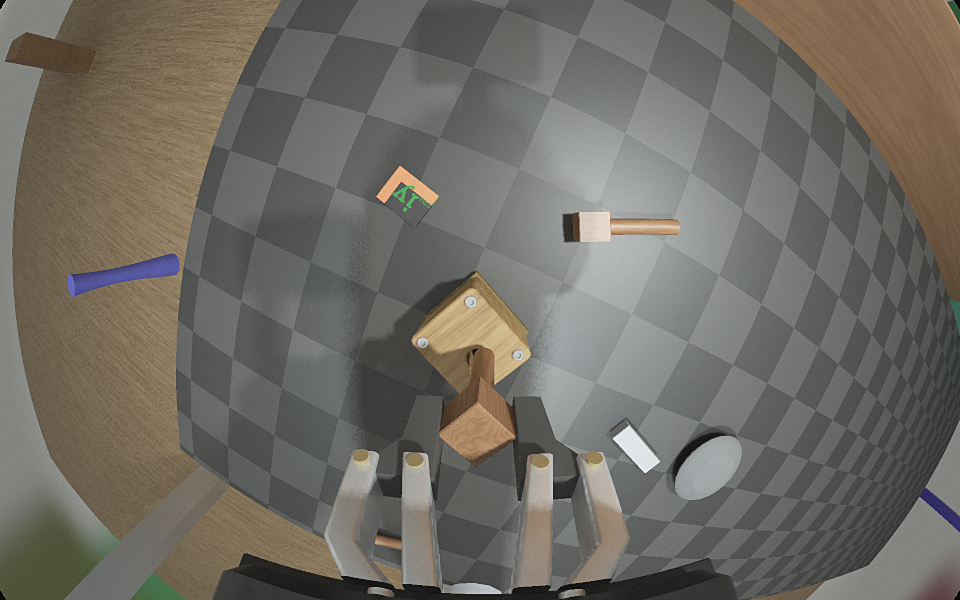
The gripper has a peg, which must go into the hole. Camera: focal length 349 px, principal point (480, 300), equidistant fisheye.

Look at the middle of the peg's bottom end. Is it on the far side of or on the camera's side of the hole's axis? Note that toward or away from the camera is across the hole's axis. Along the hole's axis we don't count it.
camera's side
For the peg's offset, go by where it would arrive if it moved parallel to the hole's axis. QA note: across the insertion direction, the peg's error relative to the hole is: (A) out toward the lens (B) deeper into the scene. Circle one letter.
A
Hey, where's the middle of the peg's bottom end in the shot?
(484, 357)
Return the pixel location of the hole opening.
(476, 359)
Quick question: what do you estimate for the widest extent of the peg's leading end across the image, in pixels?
21
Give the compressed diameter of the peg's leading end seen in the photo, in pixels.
19
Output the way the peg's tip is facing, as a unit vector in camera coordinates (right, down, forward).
[0.05, -0.20, 0.98]
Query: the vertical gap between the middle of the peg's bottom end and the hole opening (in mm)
8.2
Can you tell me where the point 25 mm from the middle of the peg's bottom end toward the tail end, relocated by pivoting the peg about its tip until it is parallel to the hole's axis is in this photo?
(482, 379)
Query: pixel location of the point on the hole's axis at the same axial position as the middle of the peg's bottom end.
(475, 365)
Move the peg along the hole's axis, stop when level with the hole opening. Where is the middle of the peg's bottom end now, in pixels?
(484, 351)
